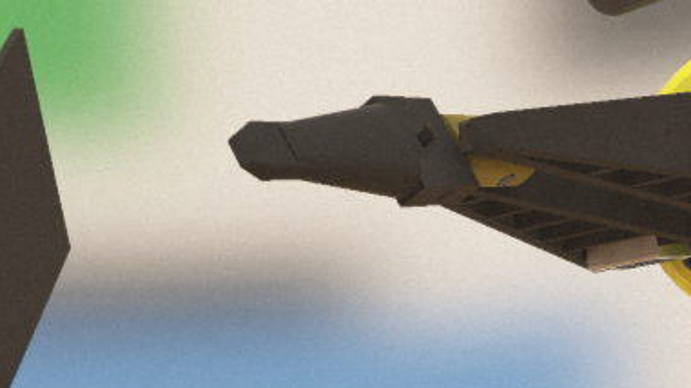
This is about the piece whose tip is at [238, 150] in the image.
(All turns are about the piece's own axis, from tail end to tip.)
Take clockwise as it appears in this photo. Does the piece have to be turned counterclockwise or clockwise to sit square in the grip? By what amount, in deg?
clockwise, 22°
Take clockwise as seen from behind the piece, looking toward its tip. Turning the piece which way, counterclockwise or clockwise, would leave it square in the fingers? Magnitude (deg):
counterclockwise, 22°
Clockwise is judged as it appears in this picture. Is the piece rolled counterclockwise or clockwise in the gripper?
counterclockwise
